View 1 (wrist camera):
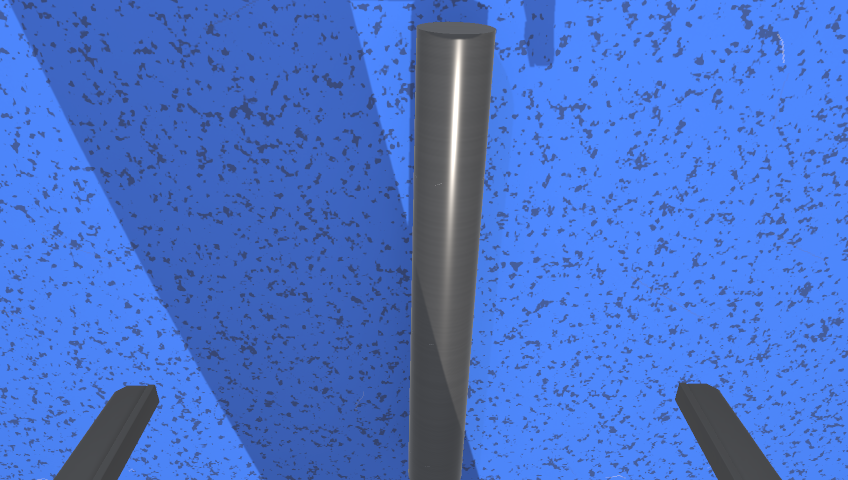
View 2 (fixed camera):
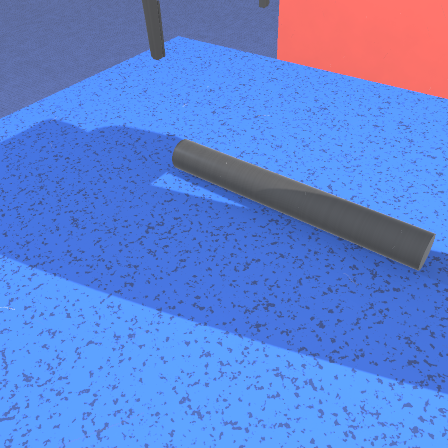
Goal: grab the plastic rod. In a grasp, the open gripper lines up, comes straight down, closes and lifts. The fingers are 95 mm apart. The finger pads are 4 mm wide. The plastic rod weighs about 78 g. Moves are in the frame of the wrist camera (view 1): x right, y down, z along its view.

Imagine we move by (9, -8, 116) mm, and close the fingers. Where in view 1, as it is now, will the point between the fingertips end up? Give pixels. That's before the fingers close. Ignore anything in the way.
(444, 291)

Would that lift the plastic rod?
Yes

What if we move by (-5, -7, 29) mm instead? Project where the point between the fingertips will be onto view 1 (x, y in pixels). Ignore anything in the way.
(399, 330)

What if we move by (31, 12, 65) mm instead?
(525, 377)

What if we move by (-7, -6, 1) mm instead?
(382, 356)

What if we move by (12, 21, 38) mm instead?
(467, 437)

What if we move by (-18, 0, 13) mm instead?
(333, 375)

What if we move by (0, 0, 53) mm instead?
(420, 342)

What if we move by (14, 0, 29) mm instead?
(479, 359)
